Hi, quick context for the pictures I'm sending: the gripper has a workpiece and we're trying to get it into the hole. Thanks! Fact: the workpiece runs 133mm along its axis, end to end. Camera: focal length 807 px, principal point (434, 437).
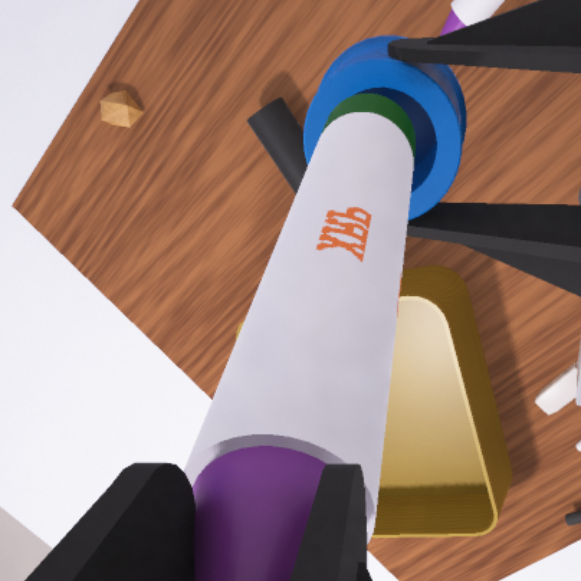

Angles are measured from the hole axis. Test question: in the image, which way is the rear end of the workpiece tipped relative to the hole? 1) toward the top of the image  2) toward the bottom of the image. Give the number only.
2

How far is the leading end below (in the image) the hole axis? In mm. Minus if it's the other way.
-3

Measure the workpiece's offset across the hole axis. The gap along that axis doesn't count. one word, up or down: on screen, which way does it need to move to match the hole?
down

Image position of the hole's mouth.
(382, 145)

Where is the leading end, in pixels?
(370, 140)

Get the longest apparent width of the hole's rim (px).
114 px

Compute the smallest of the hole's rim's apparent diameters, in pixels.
107 px

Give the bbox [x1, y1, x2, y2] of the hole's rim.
[328, 87, 436, 200]

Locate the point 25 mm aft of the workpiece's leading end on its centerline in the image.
(358, 185)

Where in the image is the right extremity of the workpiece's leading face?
(410, 140)

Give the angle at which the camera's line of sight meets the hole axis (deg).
13°

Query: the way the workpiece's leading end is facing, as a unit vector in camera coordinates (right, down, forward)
[0.02, -0.61, 0.79]

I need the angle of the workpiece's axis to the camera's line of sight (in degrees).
18°

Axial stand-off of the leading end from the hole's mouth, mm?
Unclear from nearly end-on: probably 0 to 20 mm. A side view would help.

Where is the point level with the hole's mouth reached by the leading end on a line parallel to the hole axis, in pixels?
(374, 129)
